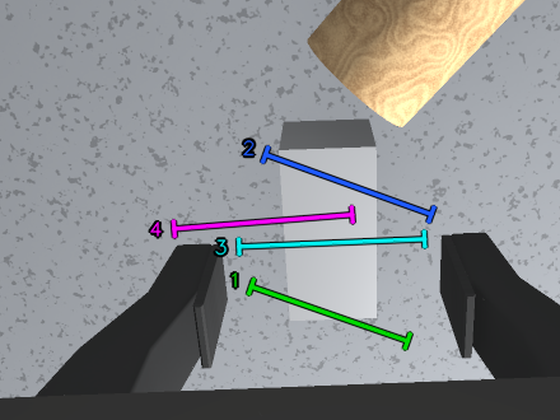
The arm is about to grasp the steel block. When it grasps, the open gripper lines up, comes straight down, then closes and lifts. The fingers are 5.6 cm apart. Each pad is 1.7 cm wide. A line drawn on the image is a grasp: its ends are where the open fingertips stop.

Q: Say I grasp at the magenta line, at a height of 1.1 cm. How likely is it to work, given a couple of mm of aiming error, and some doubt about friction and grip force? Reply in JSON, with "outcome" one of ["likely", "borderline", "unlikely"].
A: {"outcome": "unlikely"}
